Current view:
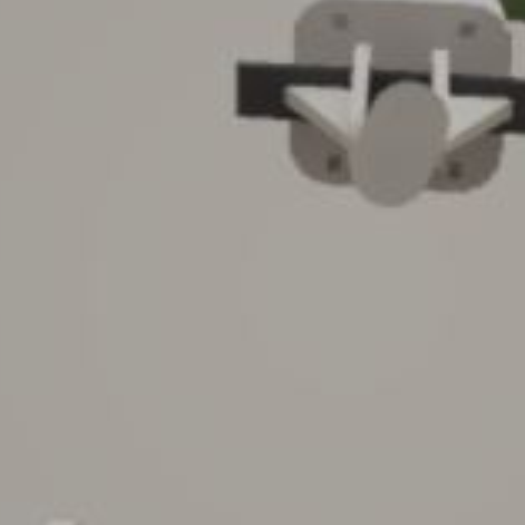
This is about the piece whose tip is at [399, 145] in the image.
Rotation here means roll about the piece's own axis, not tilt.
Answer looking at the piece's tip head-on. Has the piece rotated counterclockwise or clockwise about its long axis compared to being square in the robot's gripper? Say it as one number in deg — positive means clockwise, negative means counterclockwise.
19
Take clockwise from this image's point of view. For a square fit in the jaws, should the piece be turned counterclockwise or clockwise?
counterclockwise
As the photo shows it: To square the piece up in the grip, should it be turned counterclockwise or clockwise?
counterclockwise
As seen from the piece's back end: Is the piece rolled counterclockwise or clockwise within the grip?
counterclockwise
